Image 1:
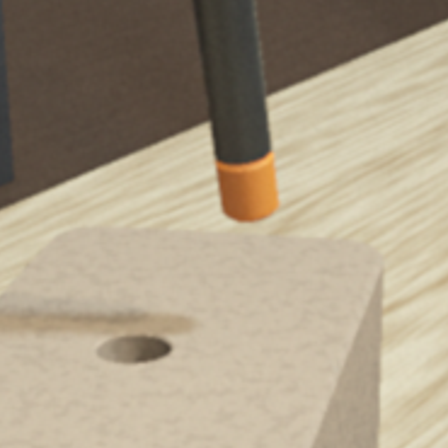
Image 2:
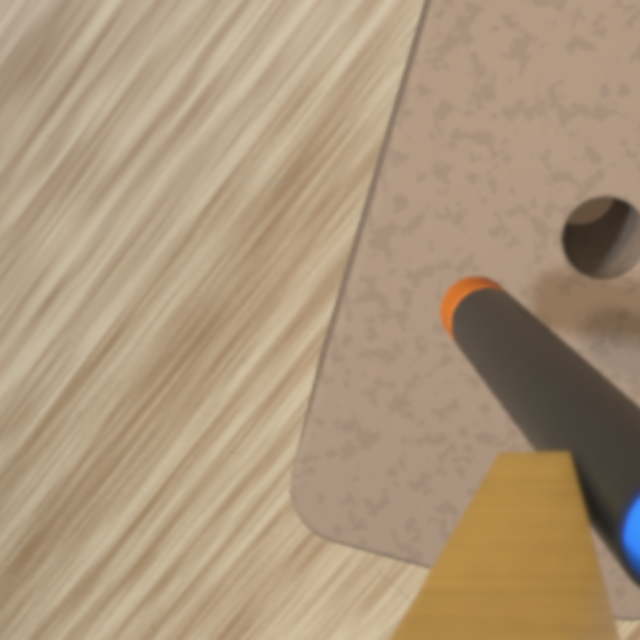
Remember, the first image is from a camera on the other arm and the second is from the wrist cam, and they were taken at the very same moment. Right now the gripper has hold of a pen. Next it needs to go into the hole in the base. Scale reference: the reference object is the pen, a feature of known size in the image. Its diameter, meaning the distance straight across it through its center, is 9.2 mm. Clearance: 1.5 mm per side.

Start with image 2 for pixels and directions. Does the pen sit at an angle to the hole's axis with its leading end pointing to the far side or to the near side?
Far side

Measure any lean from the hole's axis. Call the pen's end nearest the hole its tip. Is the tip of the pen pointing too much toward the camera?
No

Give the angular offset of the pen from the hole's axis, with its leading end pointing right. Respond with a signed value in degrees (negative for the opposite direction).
-9
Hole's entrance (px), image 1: (133, 347)
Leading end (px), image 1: (251, 212)
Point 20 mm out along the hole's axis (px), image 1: (128, 228)
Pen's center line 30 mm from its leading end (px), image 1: (226, 30)
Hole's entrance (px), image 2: (605, 239)
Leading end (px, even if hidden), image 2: (474, 309)
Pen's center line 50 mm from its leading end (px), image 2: (557, 399)
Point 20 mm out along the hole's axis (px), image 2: (624, 276)
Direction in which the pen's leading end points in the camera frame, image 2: [-0.12, -0.15, 0.98]
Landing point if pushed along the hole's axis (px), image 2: (469, 268)
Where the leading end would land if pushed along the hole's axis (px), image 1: (251, 332)
